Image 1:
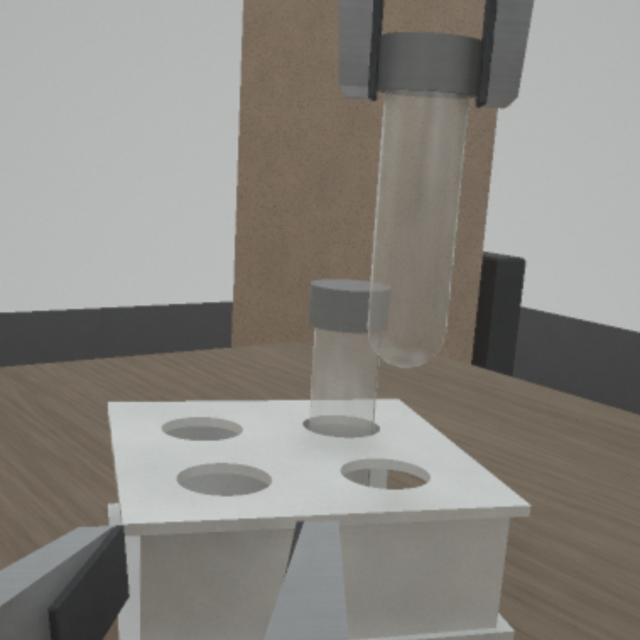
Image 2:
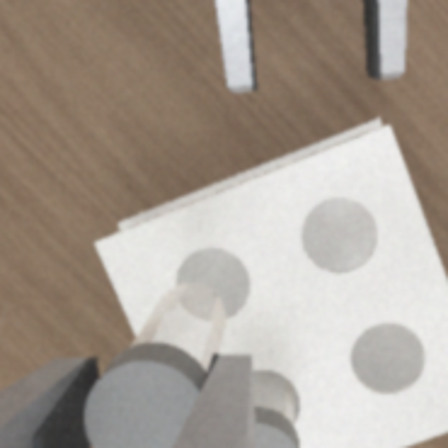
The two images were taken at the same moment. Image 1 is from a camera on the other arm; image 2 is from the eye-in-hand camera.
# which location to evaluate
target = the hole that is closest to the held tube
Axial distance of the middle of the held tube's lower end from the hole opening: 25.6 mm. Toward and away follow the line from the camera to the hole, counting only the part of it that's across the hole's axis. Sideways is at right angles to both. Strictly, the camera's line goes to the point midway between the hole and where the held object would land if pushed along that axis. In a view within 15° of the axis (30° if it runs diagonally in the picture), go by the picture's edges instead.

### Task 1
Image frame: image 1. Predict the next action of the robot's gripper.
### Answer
Move the held tube 2.1 mm left. Then push it straight in.
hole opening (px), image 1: [385, 473]
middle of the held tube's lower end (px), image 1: [403, 365]
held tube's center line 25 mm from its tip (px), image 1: [413, 252]
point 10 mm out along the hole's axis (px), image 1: [388, 431]
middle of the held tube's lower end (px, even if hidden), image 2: [194, 310]
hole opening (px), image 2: [212, 284]
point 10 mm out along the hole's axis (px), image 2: [208, 294]
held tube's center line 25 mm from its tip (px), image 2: [180, 342]
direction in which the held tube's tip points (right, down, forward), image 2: [0.03, -0.19, 0.98]
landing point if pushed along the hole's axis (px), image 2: [205, 285]
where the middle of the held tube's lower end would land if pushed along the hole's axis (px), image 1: [394, 474]
